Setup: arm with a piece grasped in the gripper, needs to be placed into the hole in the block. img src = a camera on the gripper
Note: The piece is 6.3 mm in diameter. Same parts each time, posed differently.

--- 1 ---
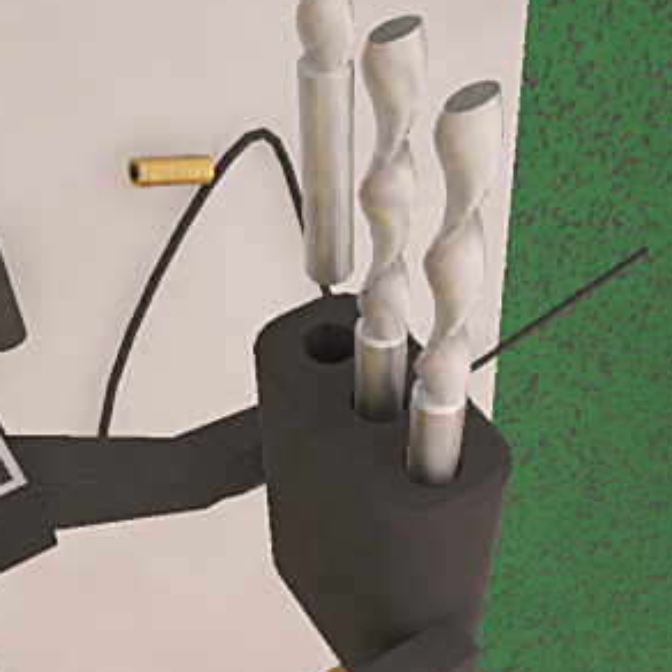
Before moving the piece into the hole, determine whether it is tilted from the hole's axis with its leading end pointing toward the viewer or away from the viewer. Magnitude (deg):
0°
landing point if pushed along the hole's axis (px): (329, 311)
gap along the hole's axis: 7.7 mm

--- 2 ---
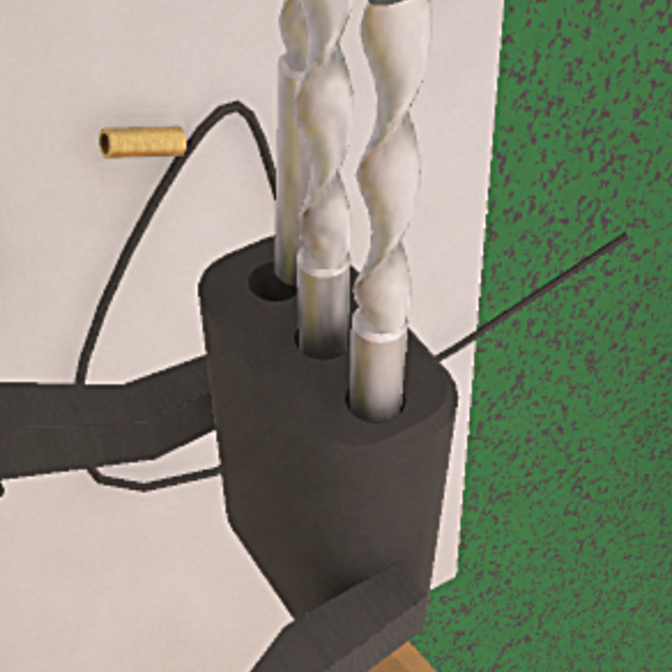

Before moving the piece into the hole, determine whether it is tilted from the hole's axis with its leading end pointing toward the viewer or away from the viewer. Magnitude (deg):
0°
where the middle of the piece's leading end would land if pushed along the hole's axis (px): (298, 275)
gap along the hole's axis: 0.6 mm

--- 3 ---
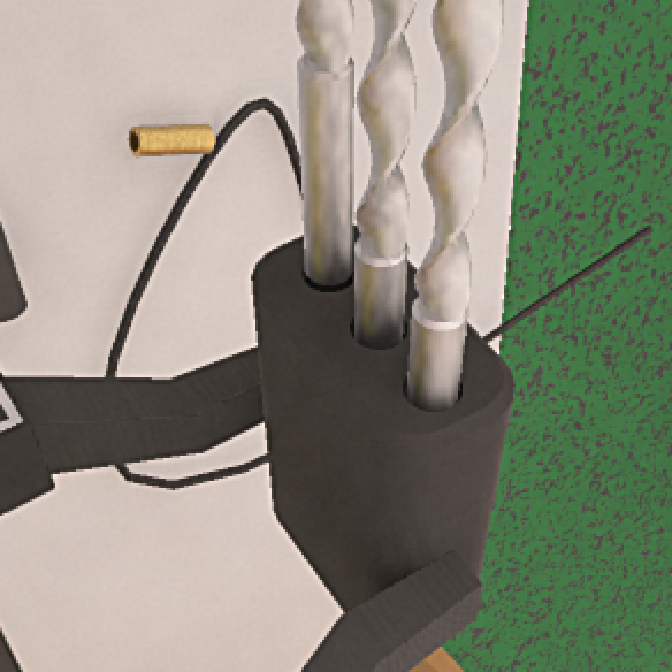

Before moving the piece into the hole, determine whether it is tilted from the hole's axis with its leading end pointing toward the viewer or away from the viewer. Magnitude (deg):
0°
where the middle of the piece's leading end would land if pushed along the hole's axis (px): (329, 272)
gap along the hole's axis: 0.2 mm

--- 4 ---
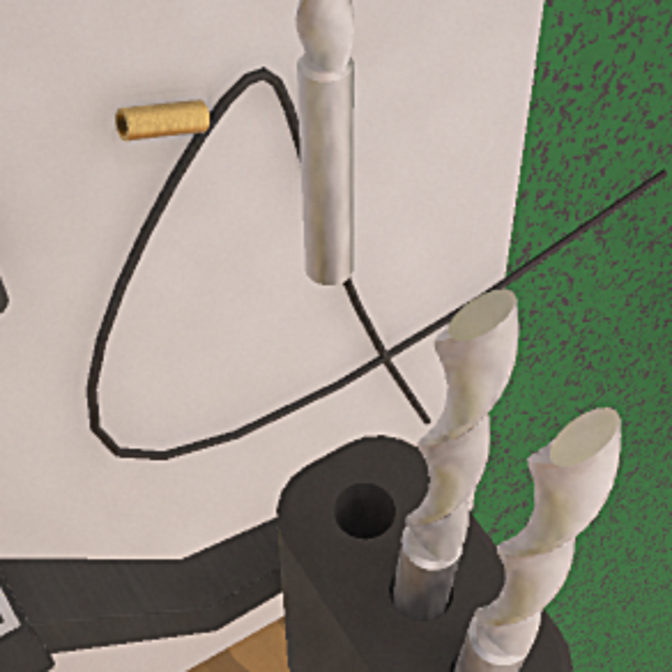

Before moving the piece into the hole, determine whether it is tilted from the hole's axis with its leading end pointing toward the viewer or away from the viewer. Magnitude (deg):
toward, 8°
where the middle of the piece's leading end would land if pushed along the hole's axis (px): (329, 274)
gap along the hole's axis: 0.5 mm
